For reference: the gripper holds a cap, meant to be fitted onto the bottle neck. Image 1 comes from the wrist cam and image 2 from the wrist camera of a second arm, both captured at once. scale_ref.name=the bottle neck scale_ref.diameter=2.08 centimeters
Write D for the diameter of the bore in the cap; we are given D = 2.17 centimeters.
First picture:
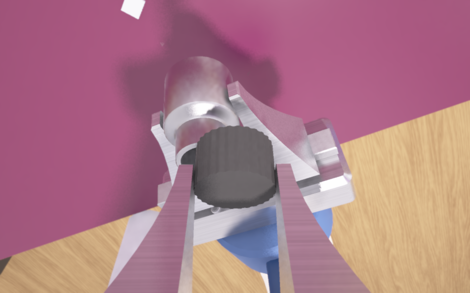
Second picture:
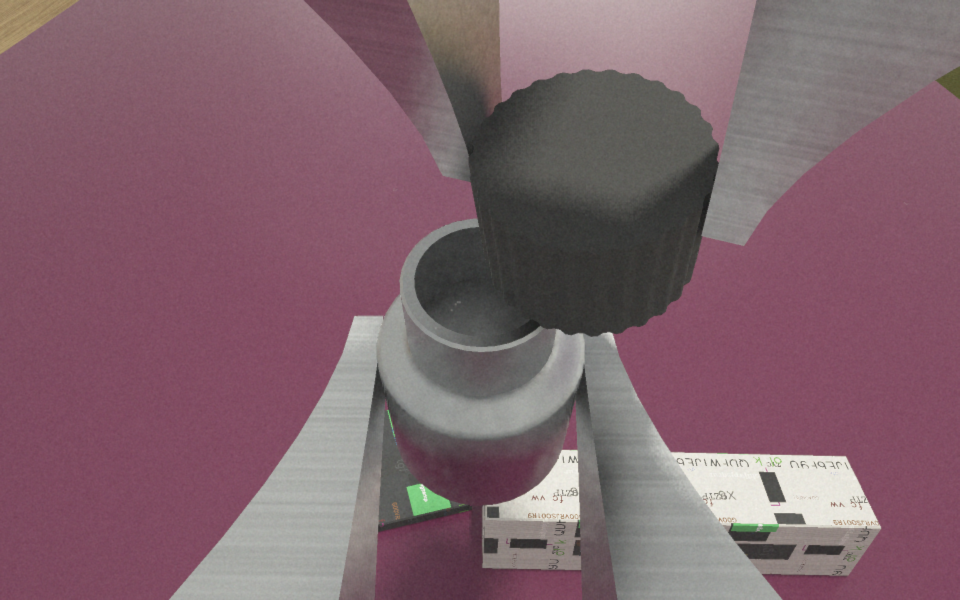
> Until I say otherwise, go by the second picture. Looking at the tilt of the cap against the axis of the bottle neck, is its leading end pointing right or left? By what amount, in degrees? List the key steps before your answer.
Leading end at (588, 245)
10 mm back along its center line: (590, 193)
If it were straight, that would be at (600, 190)
The difference has a component of 10.0 px left
At about 8.8 px/mm, that's 10.0 / 8.8 = 1.1 mm
Its tail end leans asin(1.1 / 10) = 6° that way, so its leading end points right
=> Right, 6°

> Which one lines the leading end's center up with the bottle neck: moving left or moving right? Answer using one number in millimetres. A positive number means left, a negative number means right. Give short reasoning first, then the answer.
Leading end at (588, 245), bottle neck at (481, 278)
Gap along the axis ≈ 2.3 mm
Pushed straight on, it lands at (586, 256)
Its miss has a component of 101.3 px right
Scale that way ≈ 7.84 px/mm
Offset = 101.3 / 7.84 = 12.9 mm
=> 12.9

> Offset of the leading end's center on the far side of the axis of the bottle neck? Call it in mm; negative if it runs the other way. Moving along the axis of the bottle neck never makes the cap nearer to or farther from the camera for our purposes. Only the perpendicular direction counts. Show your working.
The second picture: leading end at (588, 245), bottle neck at (481, 278)
The first picture: leading end at (234, 148), bottle neck at (203, 161)
Let g be the gap along the axis, d the offset away from the second picture's camera, and s the offset to the right in the second picture
s ≈ 12.9 mm
In the second picture it looks 4.4 mm out along the axis: 0.59 g + 0.8 d - 0.1 s = 4.4
In the first picture it looks -3.5 mm out along the axis: 0.8 g - 0.58 d - 0.18 s = -3.5
Solving: g = 2.4 mm, d = 5.3 mm
=> 5.3

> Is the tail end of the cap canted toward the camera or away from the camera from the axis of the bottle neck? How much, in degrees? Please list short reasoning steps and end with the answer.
If it were straight, the cap would be seen about 39° from end-on
It's seen about 36° from end-on
Its tail end leans 39 - 36 = 3° toward the camera, so its leading end points away from the camera
=> Toward, 3°
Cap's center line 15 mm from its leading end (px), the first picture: (234, 187)
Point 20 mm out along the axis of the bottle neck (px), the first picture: (206, 208)
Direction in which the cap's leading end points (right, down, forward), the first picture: [-0.01, -0.82, 0.57]
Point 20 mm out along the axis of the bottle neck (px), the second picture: (482, 164)
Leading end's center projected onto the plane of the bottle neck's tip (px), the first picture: (233, 143)
